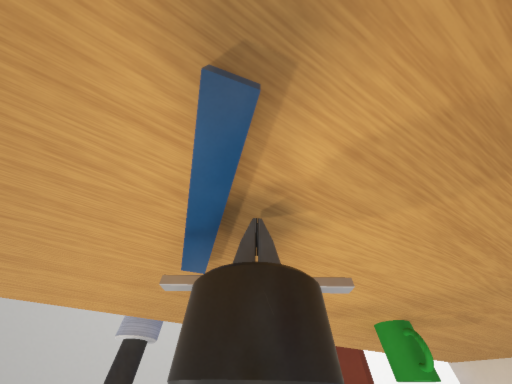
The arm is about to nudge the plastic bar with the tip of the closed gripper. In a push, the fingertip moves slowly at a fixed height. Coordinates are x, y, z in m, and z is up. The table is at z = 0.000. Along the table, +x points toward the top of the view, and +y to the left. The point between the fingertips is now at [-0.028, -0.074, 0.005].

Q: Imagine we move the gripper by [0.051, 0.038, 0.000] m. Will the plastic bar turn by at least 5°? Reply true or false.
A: true

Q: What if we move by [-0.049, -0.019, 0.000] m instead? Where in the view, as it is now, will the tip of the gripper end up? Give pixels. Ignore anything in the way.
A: [275, 252]
